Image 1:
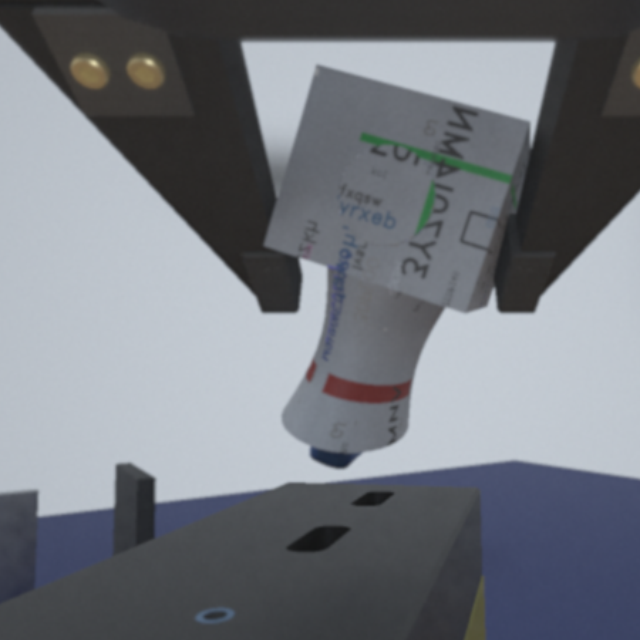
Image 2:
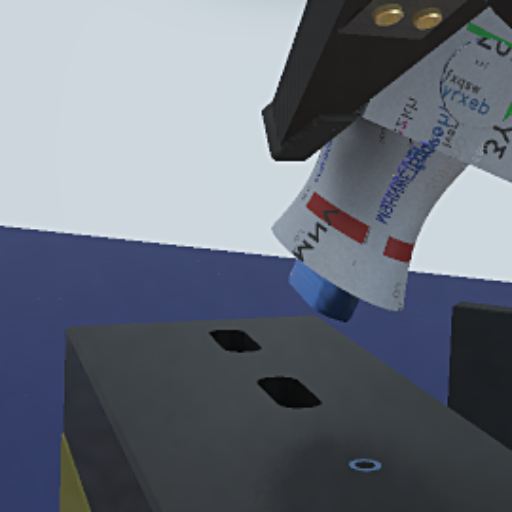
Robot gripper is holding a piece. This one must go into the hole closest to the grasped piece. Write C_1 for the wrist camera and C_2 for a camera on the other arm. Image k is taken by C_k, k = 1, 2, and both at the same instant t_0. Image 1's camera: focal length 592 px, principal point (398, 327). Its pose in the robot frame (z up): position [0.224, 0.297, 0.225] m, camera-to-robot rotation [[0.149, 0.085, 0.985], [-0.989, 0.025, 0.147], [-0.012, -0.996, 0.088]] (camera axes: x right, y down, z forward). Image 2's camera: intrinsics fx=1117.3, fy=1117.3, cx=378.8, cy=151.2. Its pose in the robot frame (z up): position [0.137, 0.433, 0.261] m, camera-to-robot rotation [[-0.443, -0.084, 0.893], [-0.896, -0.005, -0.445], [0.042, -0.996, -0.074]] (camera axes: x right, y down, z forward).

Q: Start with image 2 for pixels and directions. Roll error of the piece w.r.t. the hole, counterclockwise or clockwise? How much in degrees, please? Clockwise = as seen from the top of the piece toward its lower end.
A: Counterclockwise, 2 degrees
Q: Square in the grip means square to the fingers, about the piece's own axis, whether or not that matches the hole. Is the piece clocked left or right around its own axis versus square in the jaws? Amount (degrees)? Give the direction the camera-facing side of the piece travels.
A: Left, 13 degrees
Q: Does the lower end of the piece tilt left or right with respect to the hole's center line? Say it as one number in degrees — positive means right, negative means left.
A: -22
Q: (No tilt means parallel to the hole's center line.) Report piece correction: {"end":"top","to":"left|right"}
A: {"end":"top","to":"left"}
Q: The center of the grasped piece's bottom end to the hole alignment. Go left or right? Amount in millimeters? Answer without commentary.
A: Left, 5.8 mm
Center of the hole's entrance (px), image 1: (320, 537)
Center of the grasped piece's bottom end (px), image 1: (339, 451)
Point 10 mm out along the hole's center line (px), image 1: (320, 495)
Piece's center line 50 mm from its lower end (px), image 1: (403, 252)
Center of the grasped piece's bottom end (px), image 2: (317, 300)
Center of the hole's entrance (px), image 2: (288, 391)
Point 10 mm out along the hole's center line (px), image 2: (289, 348)
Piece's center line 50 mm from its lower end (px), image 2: (409, 99)
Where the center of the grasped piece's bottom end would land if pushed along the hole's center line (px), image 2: (314, 392)
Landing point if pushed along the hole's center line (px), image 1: (339, 540)
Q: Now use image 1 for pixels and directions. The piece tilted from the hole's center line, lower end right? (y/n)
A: No
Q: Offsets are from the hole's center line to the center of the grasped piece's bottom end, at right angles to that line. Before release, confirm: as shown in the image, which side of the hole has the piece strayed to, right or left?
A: Right
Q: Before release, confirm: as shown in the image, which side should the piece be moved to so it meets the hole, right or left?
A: Left
